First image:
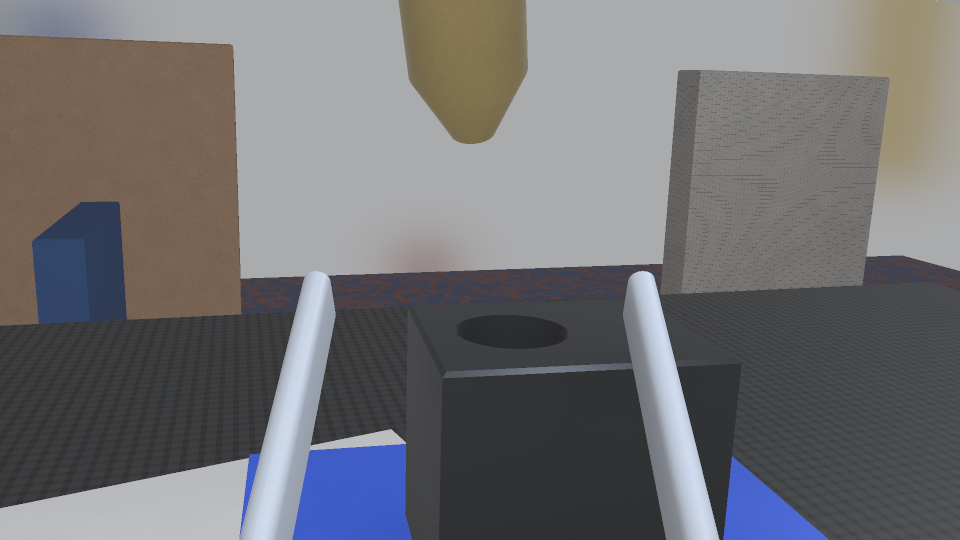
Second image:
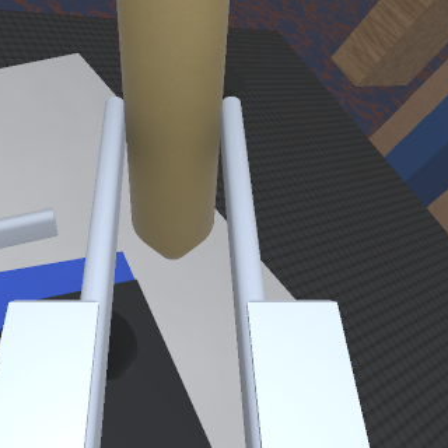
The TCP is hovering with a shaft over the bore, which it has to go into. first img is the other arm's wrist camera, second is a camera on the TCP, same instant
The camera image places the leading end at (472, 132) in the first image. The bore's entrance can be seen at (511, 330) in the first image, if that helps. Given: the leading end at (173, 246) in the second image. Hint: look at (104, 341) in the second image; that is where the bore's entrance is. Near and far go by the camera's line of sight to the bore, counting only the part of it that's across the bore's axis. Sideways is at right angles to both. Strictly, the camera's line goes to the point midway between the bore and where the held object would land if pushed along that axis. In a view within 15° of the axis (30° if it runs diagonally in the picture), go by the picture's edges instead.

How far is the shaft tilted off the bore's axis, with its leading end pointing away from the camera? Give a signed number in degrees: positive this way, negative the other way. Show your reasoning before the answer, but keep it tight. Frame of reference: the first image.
If it were straight, the shaft would be seen about 87° from end-on
It's seen about 59° from end-on
Its tail end leans 87 - 59 = 28° towards the camera, so its leading end points away from the camera
Answer: 28

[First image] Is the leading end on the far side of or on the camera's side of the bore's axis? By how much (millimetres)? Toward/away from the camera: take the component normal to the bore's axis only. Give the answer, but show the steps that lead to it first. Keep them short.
The first image: leading end at (472, 132), bore at (511, 330)
The second image: leading end at (173, 246), bore at (104, 341)
Let g be the gap along the axis, d the offset away from the first image's camera, and s the offset to the right in the first image
s ≈ -9.0 mm
In the first image it looks 38.4 mm out along the axis: 0.96 g + 0.29 d + 0.01 s = 38.4
In the second image it looks -2.9 mm across the axis (right is positive): 0.67 d + 0.74 s = -2.9
Solving: g = 38.4 mm, d = 5.6 mm
Answer: far side, 5.6 mm

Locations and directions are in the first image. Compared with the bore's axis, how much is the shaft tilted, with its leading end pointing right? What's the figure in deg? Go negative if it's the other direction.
5
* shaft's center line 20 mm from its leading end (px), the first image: (465, 35)
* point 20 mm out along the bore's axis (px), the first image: (515, 231)
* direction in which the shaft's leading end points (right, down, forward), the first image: [0.06, 0.77, 0.64]
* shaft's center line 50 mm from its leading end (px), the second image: (173, 117)
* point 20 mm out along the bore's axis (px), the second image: (132, 308)
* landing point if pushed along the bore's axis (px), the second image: (115, 314)
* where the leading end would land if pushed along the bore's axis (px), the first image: (467, 321)

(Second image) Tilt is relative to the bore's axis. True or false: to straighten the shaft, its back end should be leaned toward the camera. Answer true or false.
false

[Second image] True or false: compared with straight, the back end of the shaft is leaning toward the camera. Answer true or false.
true
